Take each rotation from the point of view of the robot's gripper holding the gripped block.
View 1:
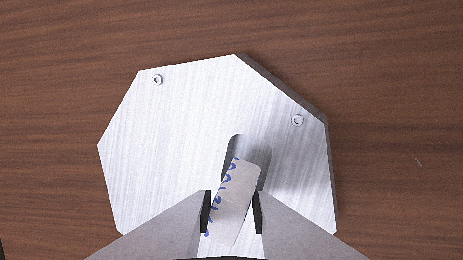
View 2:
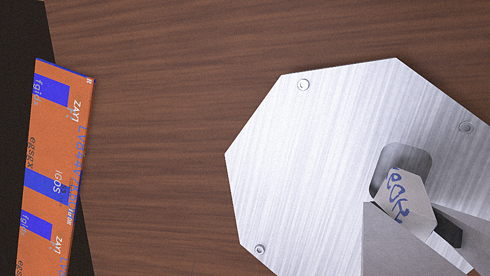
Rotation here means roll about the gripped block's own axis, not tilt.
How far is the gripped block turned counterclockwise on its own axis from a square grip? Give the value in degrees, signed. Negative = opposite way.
-16
